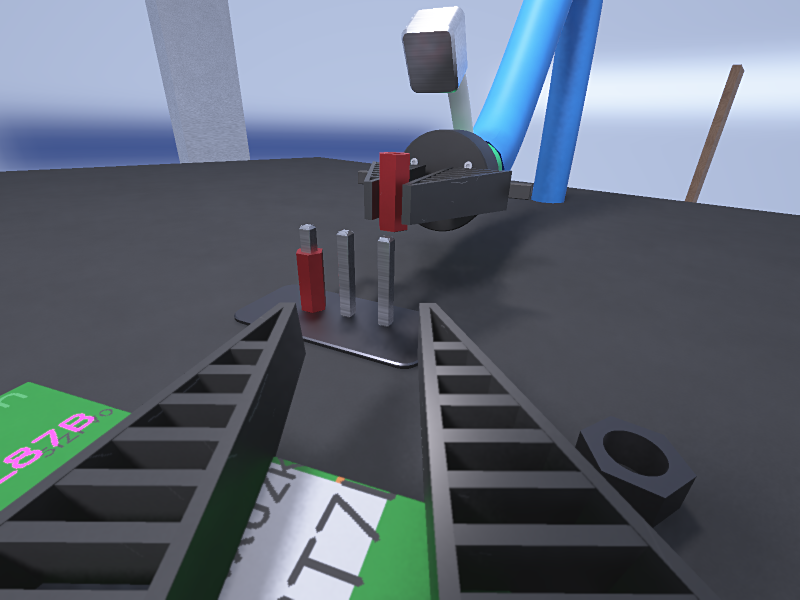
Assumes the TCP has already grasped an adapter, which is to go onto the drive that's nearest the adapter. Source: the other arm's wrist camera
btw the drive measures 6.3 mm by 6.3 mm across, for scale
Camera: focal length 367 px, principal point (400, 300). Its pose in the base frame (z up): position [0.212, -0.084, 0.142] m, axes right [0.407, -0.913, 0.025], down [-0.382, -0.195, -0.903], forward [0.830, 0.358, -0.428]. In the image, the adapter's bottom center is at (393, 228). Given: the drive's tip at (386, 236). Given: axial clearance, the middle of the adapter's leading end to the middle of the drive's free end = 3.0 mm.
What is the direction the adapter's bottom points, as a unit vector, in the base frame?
[0.00, 0.00, -1.00]
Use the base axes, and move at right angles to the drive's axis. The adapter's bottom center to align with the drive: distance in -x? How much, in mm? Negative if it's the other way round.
+5
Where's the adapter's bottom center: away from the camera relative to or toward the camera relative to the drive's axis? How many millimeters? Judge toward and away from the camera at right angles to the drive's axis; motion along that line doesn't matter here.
Away, 5 mm
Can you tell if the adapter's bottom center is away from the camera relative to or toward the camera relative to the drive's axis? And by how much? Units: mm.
Away, 5 mm
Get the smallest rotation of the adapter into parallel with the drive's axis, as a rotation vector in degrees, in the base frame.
[0, 0, 0]
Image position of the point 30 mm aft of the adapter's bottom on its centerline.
(394, 161)
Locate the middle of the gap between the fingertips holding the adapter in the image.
(386, 203)
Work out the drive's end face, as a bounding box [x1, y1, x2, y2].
[379, 234, 393, 238]
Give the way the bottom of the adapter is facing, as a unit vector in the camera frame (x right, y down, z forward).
[-0.03, 0.90, 0.43]
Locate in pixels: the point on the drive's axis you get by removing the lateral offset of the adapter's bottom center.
(386, 230)
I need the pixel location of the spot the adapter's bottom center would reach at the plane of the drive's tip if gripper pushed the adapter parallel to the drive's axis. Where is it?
(392, 234)
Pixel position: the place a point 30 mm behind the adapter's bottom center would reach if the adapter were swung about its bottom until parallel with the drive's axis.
(394, 161)
